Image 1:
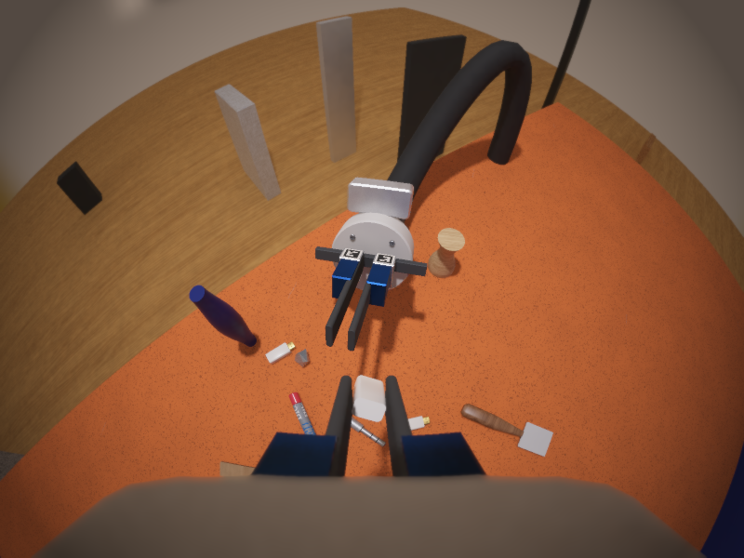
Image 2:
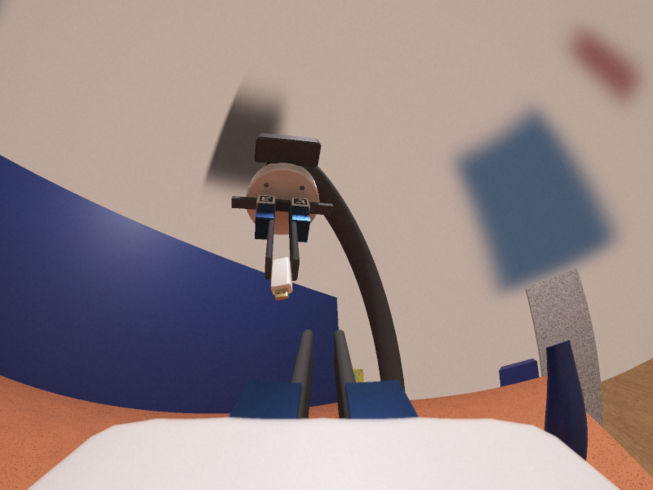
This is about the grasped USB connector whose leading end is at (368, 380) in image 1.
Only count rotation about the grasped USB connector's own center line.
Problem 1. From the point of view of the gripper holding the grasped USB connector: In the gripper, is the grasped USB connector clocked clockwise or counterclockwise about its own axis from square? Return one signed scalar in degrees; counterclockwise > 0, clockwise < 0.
-17.7
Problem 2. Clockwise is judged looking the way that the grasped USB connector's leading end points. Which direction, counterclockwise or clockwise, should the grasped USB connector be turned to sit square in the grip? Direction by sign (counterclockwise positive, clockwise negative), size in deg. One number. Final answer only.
17.7
